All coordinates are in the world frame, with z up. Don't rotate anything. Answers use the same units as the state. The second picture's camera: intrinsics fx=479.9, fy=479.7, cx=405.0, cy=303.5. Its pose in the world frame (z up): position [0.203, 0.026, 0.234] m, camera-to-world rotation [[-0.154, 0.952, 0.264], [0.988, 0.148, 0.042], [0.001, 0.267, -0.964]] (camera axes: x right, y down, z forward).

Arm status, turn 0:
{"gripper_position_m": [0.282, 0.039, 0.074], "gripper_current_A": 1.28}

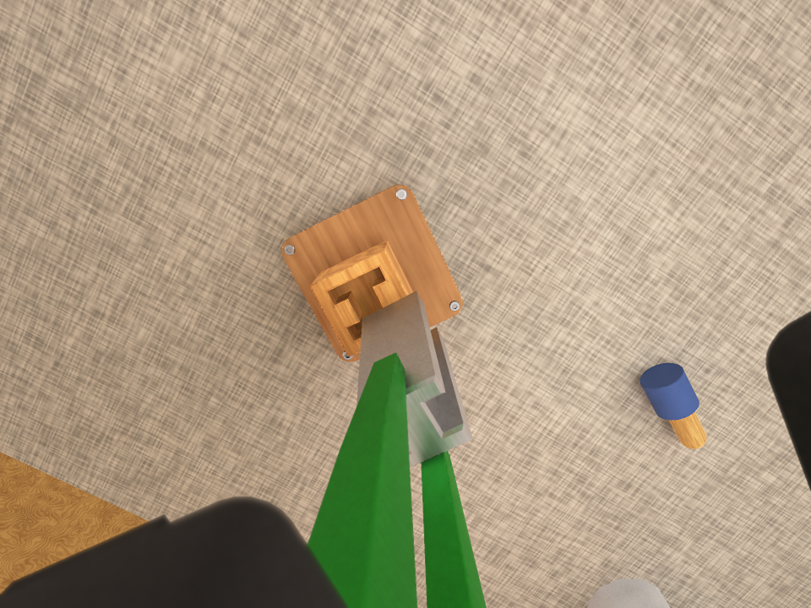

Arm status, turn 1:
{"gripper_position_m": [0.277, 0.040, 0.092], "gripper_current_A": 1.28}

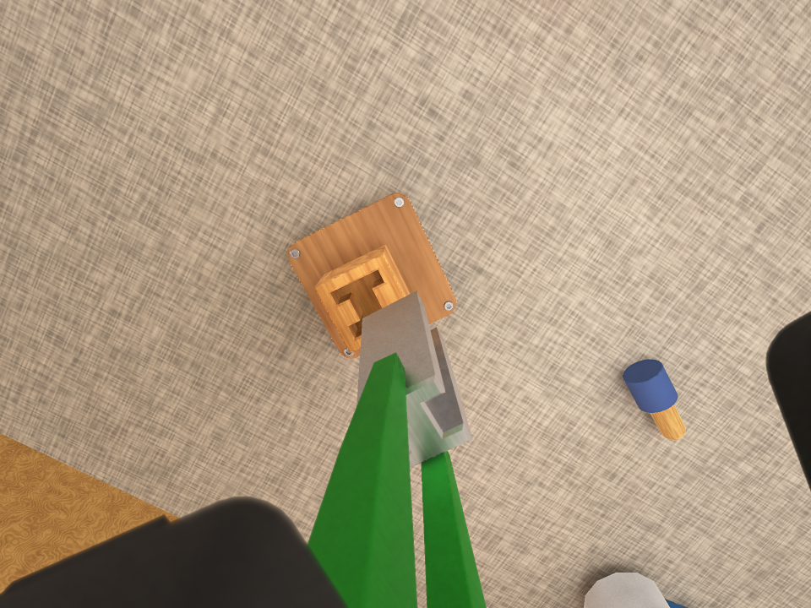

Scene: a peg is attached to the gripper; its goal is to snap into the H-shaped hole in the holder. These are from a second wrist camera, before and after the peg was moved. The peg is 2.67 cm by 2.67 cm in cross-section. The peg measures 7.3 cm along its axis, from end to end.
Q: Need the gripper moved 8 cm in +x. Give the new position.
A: [0.357, 0.040, 0.092]
